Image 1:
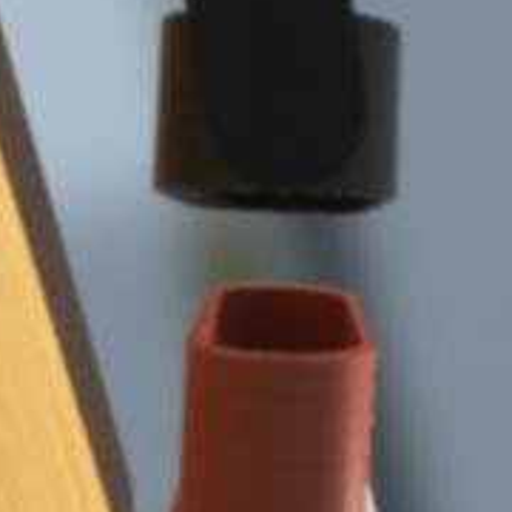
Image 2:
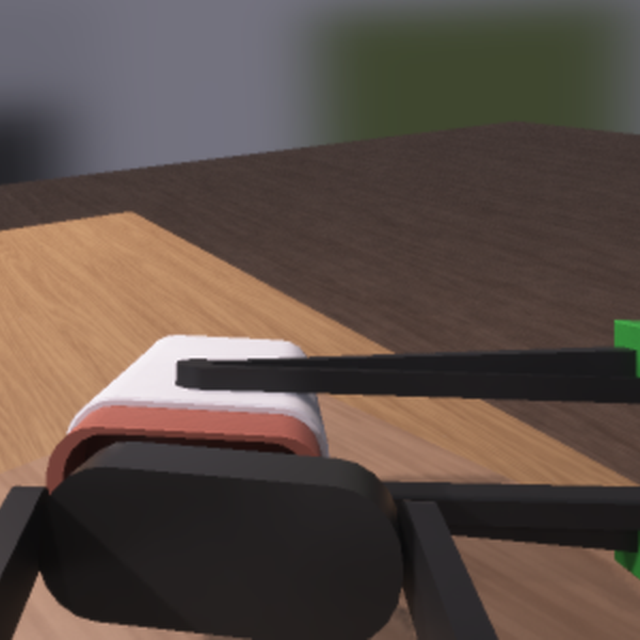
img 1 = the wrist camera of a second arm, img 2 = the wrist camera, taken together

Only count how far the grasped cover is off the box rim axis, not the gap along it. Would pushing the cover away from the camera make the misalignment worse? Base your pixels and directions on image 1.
No
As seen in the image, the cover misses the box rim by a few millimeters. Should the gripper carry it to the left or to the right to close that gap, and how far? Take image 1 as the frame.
To the right, 1.2 mm
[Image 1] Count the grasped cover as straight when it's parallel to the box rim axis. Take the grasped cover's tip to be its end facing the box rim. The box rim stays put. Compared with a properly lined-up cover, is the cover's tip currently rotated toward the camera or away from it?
The tip is rotated 6° toward the camera.
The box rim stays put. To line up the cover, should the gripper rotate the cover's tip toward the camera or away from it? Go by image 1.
Rotate the tip 6° away from the camera.
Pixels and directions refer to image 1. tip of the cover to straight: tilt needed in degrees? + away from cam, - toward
+6°
